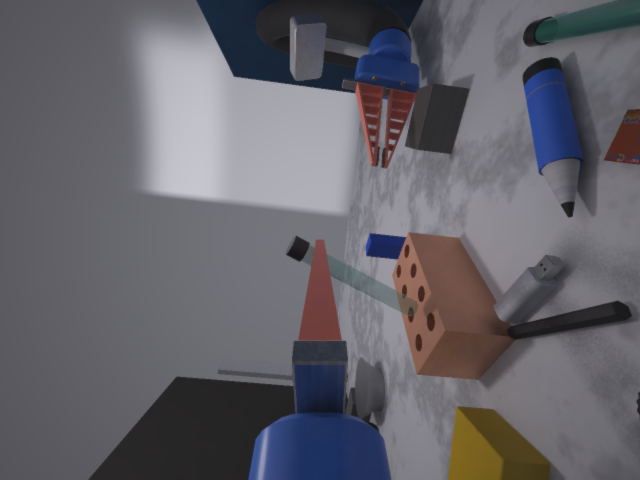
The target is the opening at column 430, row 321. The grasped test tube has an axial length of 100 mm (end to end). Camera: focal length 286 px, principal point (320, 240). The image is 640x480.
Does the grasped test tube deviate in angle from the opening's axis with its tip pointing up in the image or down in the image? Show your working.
Tip at (412, 308)
50 mm back along its center line: (355, 278)
If it were straight, that would be at (344, 302)
The difference has a component of 23.3 px up in the image
At about 1.46 px/mm, that's 23.3 / 1.46 = 16.0 mm
Its tail end leans asin(16.0 / 50) = 19° that way, so its tip points down in the image
So: down
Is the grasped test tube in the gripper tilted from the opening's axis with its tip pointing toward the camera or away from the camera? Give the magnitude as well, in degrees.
away, 15 degrees
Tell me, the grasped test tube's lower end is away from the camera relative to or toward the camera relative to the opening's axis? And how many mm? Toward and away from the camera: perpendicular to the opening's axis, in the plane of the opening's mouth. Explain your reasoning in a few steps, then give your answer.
Tip at (412, 308), opening at (430, 321)
Gap along the axis ≈ 9.2 mm
Pushed straight in, it lands at (425, 310)
Its miss has a component of 5.6 px away from the camera
Scale that way ≈ 0.63 px/mm
Offset = 5.6 / 0.63 = 8.9 mm
So: away, 8.9 mm
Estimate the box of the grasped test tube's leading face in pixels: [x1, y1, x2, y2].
[407, 301, 418, 315]
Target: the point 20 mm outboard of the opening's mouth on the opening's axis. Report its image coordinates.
(402, 319)
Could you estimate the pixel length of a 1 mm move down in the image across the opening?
1.5
